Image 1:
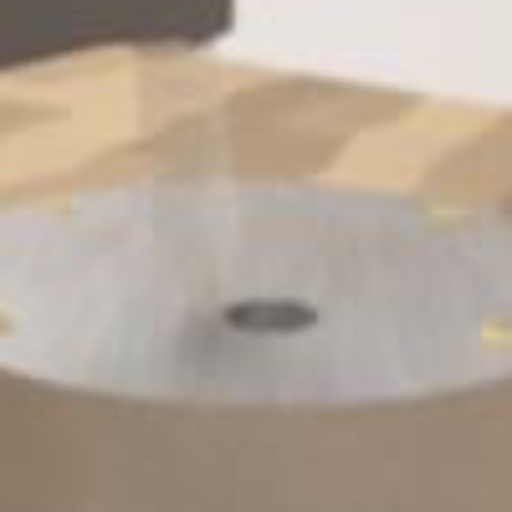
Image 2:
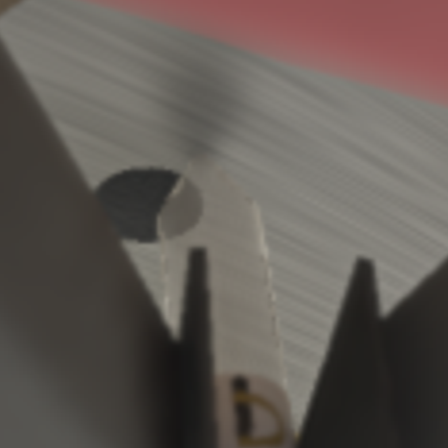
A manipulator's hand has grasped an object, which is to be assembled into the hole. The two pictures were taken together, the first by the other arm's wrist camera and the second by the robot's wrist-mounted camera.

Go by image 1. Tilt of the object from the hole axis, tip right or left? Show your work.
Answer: Tip at (200, 309)
30 mm back along its center line: (180, 97)
If it were straight, that would be at (200, 95)
The difference has a component of 20.5 px left
At about 7.57 px/mm, that's 20.5 / 7.57 = 2.7 mm
Its back end leans asin(2.7 / 30) = 5° that way, so its tip points right
=> Right
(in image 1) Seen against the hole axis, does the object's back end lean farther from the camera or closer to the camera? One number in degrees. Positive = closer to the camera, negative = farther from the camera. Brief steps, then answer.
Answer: If it were straight, the object would be seen about 70° from end-on
It's seen about 69° from end-on
Its back end leans 70 - 69 = 1° closer to the camera, so its tip points farther from the camera
=> 1
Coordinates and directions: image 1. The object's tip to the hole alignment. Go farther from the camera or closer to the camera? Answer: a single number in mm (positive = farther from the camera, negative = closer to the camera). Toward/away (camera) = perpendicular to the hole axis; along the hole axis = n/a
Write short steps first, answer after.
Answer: Image 1: tip at (200, 309), hole at (270, 315)
Image 2: tip at (201, 163), hole at (146, 206)
Let g be the gap along the axis, d the offset away from image 1's camera, and s the offset to the right in image 1
s ≈ -9.7 mm
In image 1 it looks 0.6 mm out along the axis: 0.94 g + 0.35 d + 0.01 s = 0.6
In image 2 it looks 6.4 mm across the axis (right is positive): 0.84 d - 0.54 s = 6.4
Solving: g = 0.2 mm, d = 1.4 mm
=> -1.4
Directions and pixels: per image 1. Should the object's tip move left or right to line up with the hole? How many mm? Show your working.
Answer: Tip at (200, 309), hole at (270, 315)
Gap along the axis ≈ 0.3 mm
Pushed straight in, it lands at (200, 311)
Its miss has a component of 70.3 px left
Scale that way ≈ 7.23 px/mm
Offset = 70.3 / 7.23 = 9.7 mm
=> 9.7 mm right
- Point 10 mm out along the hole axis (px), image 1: (271, 246)
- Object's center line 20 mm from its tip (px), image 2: (217, 285)
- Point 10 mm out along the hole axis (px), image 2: (148, 268)
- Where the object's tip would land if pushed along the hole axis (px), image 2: (201, 162)
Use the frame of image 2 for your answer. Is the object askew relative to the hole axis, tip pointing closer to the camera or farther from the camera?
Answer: Farther
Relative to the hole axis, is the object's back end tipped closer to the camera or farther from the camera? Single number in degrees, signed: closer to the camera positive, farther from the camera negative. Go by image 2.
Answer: 5
